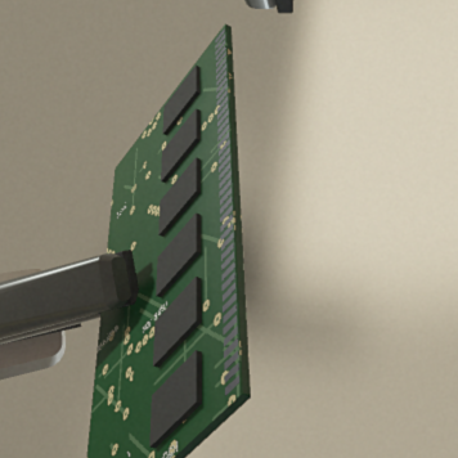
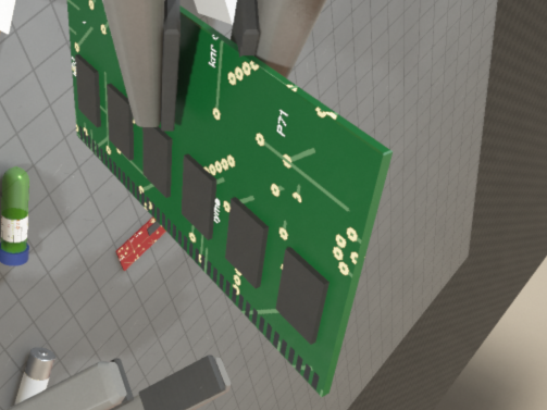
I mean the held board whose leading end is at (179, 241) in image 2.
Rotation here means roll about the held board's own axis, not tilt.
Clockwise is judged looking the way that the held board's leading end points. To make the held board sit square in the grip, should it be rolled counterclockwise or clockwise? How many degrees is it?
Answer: clockwise, 31°
